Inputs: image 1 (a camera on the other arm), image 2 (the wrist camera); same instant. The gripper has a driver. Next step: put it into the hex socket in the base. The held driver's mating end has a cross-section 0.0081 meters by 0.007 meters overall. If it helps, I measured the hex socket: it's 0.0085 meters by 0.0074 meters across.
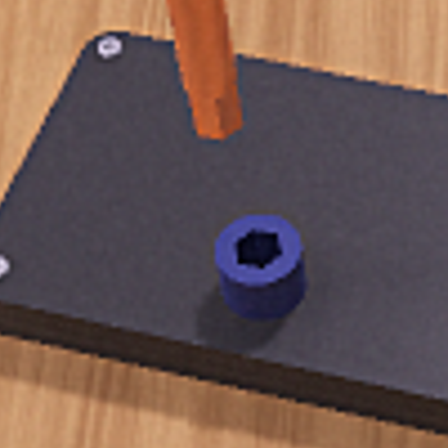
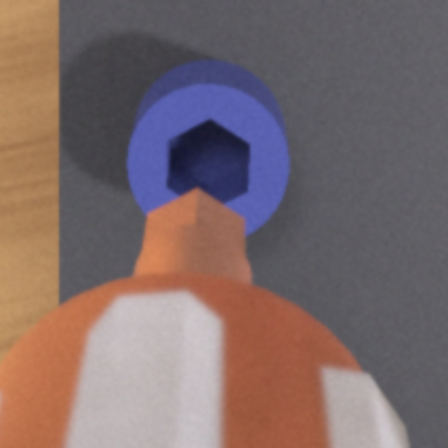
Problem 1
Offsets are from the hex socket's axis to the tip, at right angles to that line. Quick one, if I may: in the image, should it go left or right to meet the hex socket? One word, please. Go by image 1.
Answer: right
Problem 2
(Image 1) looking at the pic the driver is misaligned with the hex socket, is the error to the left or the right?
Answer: to the left
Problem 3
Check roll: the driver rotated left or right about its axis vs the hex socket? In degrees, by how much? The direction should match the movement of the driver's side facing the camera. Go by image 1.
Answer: 0°
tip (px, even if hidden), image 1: (218, 122)
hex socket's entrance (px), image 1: (258, 248)
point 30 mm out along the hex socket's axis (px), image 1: (237, 133)
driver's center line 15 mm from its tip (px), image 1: (206, 55)
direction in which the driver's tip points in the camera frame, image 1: [0.00, 0.60, 0.80]
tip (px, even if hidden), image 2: (195, 241)
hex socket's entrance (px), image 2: (208, 166)
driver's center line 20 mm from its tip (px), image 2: (189, 329)
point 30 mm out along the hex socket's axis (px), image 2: (203, 264)
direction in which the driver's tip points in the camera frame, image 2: [-0.01, -0.45, 0.89]
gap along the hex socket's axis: 32.7 mm
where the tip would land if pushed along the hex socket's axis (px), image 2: (201, 137)
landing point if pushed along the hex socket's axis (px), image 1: (242, 248)
